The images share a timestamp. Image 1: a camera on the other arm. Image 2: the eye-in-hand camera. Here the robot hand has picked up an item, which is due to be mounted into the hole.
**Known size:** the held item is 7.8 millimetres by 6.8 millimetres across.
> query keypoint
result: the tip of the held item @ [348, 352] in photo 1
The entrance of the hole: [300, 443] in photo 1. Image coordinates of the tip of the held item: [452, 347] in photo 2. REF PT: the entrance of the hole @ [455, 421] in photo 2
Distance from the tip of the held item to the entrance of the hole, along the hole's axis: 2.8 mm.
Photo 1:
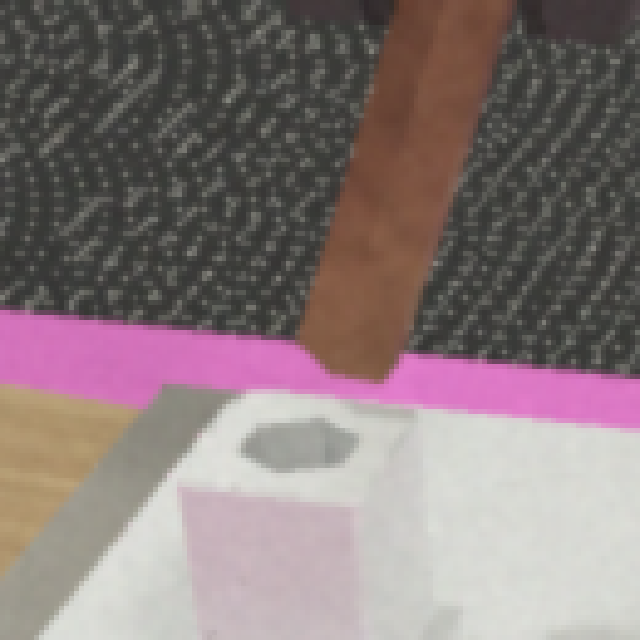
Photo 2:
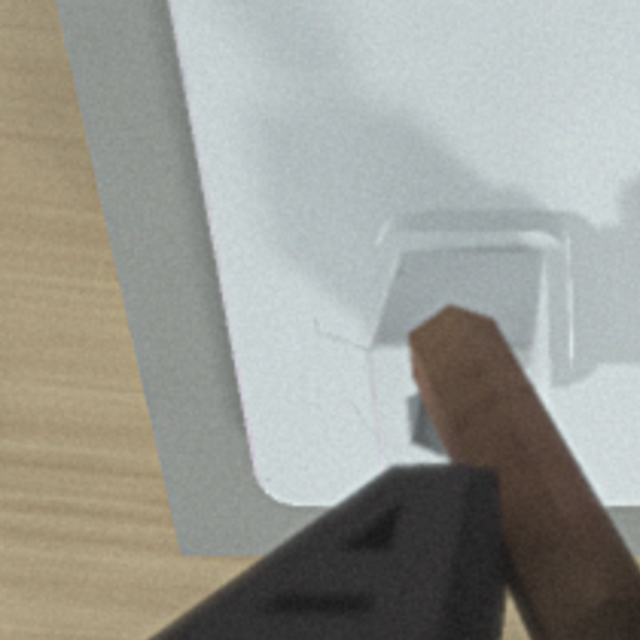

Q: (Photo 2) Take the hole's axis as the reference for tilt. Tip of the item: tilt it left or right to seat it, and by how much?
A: Right by 20.1°
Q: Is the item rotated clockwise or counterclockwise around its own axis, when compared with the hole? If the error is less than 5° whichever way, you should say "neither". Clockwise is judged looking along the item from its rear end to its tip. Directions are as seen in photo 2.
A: neither
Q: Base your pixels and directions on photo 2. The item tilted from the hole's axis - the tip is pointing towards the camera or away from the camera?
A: Away
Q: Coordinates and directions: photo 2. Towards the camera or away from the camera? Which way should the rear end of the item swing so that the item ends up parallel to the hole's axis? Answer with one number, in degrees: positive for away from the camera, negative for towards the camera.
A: 6.1
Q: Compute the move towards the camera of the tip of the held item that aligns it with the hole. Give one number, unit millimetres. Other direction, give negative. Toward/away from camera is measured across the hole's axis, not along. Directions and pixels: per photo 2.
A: -8.9
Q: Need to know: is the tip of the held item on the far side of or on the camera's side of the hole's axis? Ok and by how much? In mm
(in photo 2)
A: Camera's side, 8.9 mm
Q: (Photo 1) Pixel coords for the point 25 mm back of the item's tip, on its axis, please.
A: [448, 28]
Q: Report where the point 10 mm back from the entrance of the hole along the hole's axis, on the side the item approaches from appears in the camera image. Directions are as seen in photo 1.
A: [286, 306]
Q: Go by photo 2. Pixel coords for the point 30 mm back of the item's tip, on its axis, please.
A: [576, 587]
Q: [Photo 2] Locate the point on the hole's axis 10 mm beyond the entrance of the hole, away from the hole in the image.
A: [440, 496]
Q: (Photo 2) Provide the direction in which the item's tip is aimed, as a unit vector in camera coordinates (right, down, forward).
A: [-0.36, -0.48, 0.80]
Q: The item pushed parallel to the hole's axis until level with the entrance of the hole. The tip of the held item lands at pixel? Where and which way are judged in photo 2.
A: [456, 329]
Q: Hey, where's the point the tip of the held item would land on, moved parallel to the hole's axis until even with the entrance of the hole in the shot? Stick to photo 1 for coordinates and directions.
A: [351, 388]
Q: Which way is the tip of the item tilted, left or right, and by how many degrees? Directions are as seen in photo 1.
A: Left, 19.8 degrees
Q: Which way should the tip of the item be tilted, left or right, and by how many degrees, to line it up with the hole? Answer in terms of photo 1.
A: Right, 19.8 degrees
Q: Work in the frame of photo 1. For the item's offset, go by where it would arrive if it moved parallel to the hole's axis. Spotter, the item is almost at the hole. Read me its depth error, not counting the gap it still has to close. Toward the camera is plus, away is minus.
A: -8.0 mm
